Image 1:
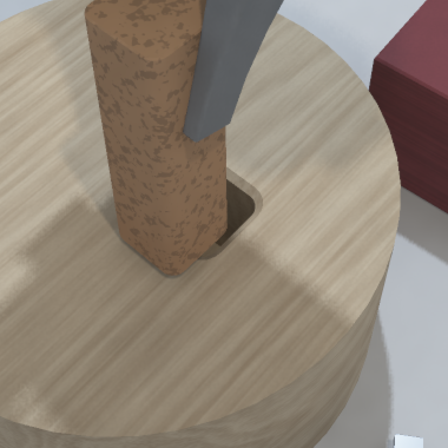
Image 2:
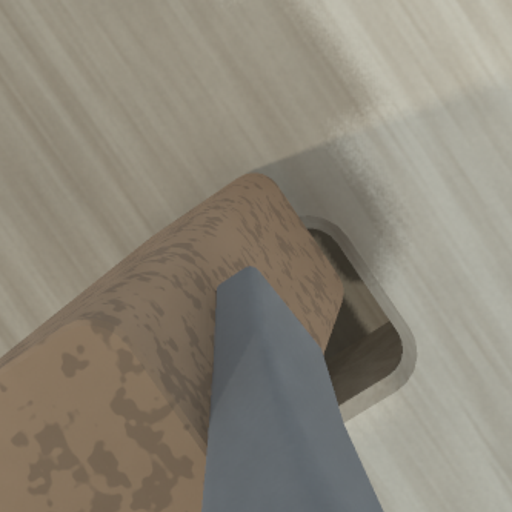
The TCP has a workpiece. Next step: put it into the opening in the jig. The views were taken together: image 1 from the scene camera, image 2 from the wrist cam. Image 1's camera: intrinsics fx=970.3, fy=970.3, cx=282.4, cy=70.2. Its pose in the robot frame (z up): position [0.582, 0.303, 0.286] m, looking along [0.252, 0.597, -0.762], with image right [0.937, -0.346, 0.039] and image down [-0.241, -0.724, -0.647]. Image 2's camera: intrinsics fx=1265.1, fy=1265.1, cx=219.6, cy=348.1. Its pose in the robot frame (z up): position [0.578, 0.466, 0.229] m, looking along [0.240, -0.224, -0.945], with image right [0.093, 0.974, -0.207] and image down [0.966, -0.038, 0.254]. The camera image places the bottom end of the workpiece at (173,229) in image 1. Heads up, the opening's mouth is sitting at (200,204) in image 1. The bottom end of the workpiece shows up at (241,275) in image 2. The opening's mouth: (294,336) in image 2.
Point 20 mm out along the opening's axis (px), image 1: (198,161)
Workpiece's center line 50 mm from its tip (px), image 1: (162,103)
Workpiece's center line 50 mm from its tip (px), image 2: (158,385)
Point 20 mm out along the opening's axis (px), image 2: (268,378)
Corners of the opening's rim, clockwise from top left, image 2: (176,311), (316,217), (415,362), (273,449)
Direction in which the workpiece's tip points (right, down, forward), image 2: [0.17, -0.26, 0.95]
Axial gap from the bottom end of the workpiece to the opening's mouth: 1.9 mm
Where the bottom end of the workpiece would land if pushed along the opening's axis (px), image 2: (243,272)
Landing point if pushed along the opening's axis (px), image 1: (173,233)
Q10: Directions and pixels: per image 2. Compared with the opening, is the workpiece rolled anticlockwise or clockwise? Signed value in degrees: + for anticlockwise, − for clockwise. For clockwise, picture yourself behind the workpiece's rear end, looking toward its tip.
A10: -1
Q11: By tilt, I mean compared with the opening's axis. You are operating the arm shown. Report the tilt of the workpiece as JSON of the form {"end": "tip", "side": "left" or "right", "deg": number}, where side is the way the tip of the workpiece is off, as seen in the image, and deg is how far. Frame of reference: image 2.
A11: {"end": "tip", "side": "left", "deg": 2}
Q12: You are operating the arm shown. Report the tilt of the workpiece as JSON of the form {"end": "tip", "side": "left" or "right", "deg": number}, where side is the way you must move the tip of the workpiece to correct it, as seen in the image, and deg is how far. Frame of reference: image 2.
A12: {"end": "tip", "side": "right", "deg": 2}
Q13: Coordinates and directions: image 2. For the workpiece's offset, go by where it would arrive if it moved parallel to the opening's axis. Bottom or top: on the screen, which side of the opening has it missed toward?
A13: top
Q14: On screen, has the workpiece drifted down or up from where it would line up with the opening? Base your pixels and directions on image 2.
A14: Up
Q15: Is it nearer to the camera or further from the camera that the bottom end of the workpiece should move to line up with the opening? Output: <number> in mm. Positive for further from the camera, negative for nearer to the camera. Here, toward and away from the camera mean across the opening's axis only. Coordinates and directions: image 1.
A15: 8.0
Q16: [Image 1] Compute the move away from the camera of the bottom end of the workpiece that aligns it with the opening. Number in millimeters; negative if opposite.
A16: 8.0
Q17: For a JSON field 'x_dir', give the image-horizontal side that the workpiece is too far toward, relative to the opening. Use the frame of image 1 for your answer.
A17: left
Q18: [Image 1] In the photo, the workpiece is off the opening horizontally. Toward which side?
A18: The left side
